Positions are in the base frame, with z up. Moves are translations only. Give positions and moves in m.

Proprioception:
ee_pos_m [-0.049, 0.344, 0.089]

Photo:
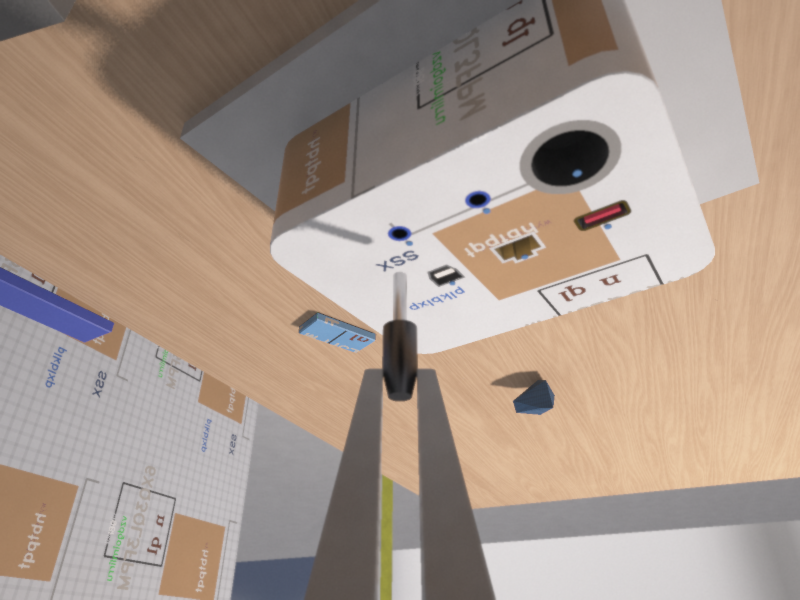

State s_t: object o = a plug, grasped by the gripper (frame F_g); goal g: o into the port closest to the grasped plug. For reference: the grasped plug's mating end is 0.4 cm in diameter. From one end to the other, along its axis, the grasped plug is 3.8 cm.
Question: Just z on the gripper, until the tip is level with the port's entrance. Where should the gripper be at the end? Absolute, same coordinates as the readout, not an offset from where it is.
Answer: [-0.049, 0.344, 0.080]
